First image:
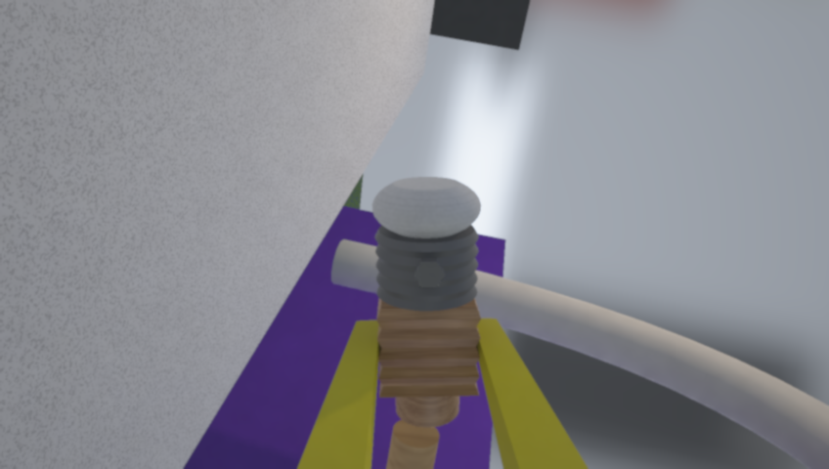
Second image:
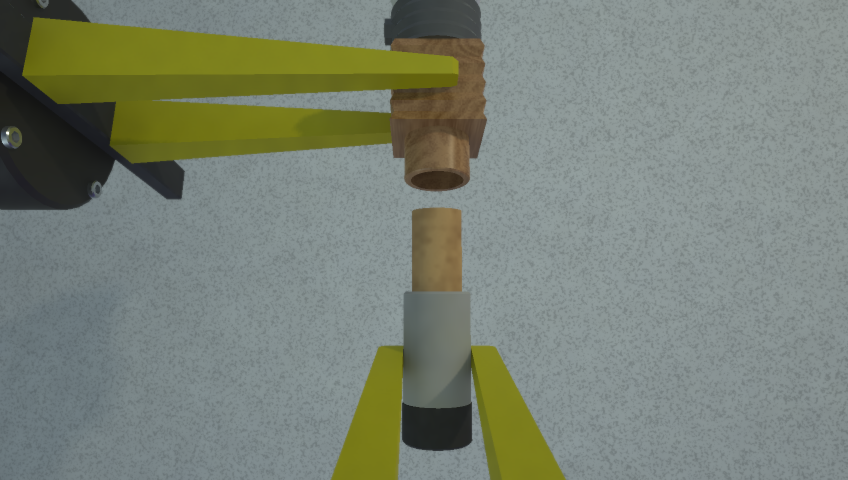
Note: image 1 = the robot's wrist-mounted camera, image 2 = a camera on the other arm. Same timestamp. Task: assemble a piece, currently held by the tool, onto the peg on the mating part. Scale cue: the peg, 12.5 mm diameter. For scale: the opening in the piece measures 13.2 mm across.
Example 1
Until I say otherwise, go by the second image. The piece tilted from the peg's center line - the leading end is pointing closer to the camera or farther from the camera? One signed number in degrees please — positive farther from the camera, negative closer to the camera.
-10
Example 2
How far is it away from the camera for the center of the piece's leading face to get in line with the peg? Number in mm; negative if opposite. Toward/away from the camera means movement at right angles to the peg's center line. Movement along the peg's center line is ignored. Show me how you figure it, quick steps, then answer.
The second image: leading end at [437, 180], peg at [436, 211]
The first image: leading end at [427, 408], peg at [416, 432]
Let g be the gap along the axis, d the offset away from the second image's camera, and s the offset to the right in the second image
s ≈ 0.1 mm
In the second image it looks 7.6 mm out along the axis: 0.99 g - 0.14 d = 7.6
In the first image it looks 1.7 mm across the axis (right is positive): -0.99 d - 0.1 s = 1.7
Solving: g = 7.4 mm, d = -1.7 mm
So: 1.7
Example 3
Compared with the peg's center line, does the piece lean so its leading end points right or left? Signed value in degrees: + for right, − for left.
0
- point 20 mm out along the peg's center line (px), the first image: [428, 365]
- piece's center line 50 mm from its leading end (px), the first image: [426, 224]
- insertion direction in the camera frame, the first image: [-0.16, 0.95, 0.28]
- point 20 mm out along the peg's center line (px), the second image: [436, 133]
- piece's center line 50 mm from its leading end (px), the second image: [435, 8]
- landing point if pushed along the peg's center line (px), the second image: [437, 210]
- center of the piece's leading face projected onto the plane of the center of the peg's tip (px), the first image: [422, 433]
